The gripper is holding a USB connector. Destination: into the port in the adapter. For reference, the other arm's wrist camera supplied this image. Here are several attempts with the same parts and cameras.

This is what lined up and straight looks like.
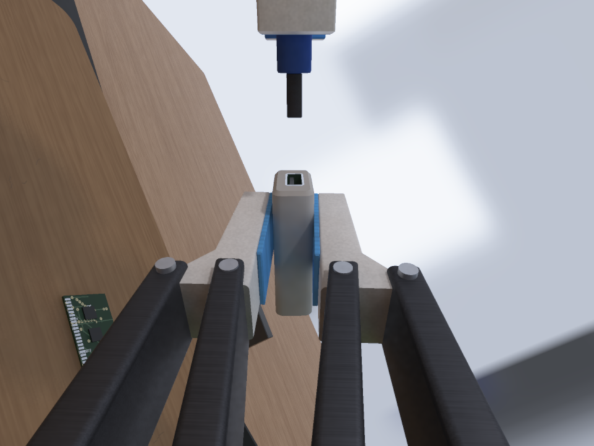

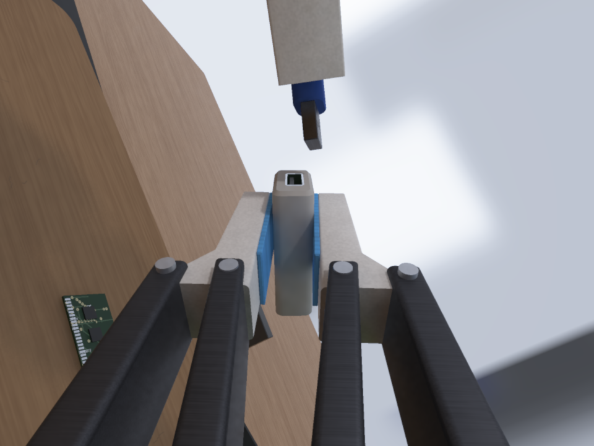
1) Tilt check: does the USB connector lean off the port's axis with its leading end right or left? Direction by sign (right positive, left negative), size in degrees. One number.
6

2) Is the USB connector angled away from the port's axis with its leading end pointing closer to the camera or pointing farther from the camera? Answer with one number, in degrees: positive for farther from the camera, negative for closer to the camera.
-28

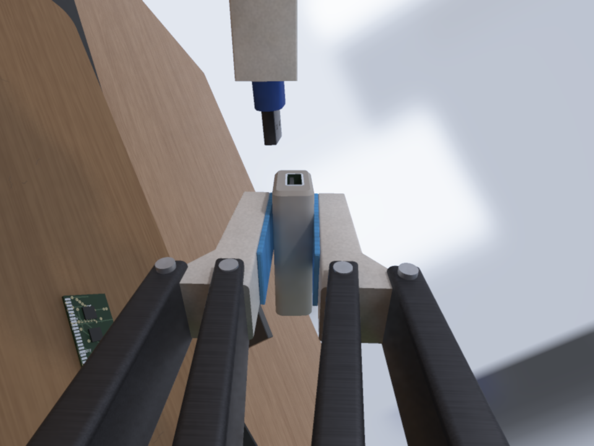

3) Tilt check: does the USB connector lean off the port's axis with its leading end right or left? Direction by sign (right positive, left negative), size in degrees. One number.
3

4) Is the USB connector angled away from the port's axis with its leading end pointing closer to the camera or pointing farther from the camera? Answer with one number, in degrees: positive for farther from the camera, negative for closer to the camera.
4

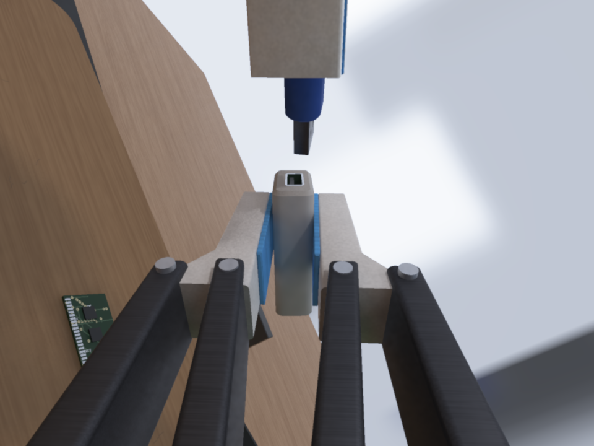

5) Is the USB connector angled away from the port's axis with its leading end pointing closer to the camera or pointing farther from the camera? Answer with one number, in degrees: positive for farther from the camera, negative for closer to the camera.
25

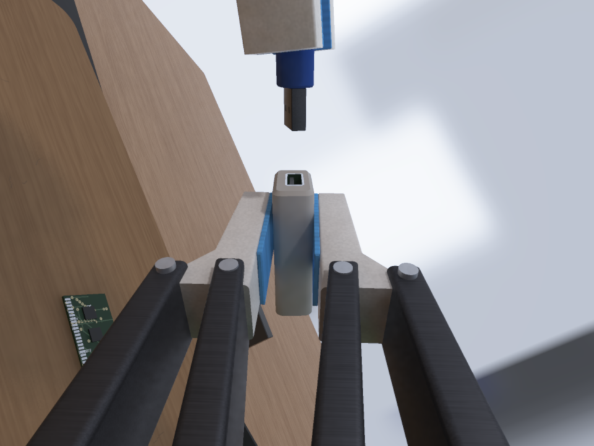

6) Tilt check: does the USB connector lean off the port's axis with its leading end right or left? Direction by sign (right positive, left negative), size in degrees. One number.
0

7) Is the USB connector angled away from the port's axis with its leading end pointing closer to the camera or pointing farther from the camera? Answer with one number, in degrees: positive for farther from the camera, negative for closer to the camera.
0

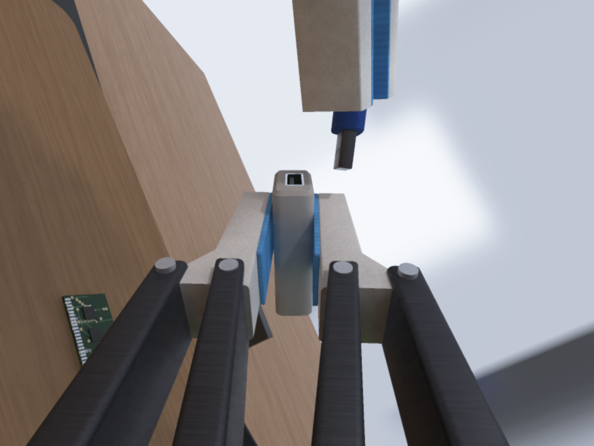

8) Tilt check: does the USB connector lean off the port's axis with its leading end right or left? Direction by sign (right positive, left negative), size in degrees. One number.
-5

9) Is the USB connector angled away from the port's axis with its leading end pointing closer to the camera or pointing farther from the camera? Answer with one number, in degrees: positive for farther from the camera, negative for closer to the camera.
-19

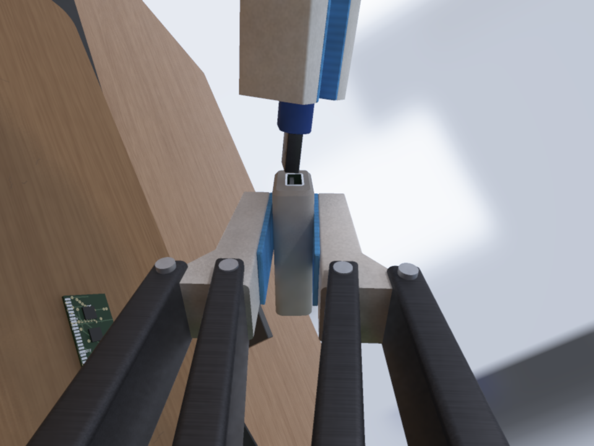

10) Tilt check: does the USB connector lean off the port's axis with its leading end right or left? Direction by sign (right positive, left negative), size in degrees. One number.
-6

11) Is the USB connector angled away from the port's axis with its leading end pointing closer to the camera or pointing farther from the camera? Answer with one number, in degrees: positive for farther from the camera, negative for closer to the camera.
0

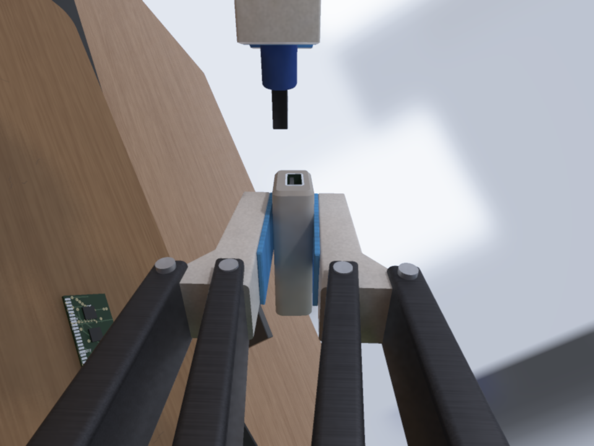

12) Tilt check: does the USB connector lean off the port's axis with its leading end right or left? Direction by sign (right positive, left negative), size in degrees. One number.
0

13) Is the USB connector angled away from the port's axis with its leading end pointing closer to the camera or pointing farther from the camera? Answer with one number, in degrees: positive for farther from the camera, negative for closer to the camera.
16
